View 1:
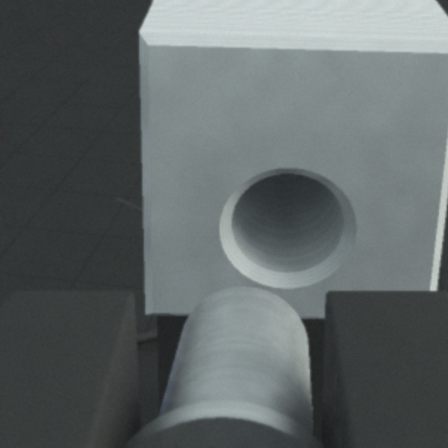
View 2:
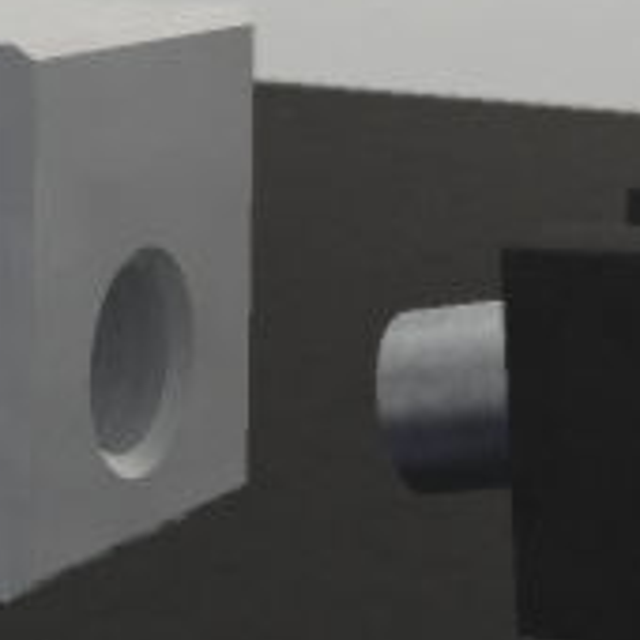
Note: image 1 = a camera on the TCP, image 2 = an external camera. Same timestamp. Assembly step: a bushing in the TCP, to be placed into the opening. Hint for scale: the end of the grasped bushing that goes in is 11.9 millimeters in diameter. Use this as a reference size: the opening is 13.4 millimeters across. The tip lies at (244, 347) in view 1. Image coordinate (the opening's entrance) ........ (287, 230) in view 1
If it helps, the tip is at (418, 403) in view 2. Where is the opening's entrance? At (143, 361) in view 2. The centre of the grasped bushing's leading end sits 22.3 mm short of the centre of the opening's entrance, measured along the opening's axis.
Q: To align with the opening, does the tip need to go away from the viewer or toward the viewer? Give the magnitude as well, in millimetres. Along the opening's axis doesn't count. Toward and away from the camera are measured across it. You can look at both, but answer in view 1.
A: 0 mm

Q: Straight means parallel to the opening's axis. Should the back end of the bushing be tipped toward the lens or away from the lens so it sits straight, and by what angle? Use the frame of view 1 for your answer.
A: Away from the lens, 12°

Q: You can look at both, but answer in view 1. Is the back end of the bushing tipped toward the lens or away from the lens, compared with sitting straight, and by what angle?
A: Toward the lens, 12°

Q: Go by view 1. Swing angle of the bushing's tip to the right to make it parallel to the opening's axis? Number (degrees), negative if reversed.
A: -1

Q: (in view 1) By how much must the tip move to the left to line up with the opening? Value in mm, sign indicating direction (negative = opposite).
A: -5

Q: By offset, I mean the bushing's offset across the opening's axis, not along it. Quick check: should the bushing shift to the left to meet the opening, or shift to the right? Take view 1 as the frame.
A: It should shift to the right.
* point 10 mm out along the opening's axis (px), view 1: (290, 277)
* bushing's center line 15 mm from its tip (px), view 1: (234, 436)
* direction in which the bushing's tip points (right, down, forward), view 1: [0.03, -0.15, 0.99]
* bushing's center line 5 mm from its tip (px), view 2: (488, 395)
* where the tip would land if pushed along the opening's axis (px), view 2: (112, 369)
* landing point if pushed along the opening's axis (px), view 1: (247, 227)

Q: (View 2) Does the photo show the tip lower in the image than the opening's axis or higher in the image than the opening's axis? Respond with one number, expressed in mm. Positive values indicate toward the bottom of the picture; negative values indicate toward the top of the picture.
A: 1
